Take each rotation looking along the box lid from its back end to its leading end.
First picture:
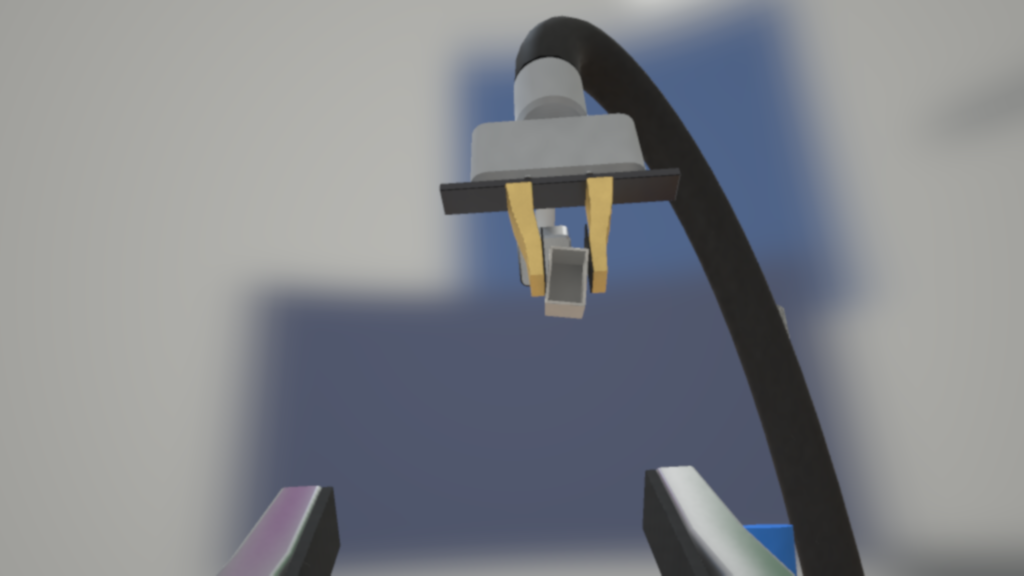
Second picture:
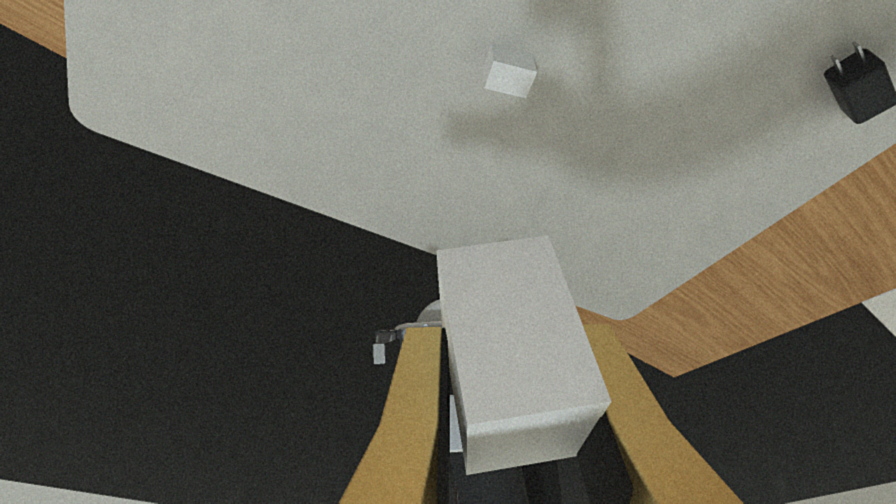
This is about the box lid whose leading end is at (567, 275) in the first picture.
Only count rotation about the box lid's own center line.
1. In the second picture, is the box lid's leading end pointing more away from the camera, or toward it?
Away

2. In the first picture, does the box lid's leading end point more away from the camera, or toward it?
Toward

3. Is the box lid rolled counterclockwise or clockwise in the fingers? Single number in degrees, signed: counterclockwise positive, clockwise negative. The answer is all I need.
8.5

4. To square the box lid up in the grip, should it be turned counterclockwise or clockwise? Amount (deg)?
Clockwise, 8.5 deg
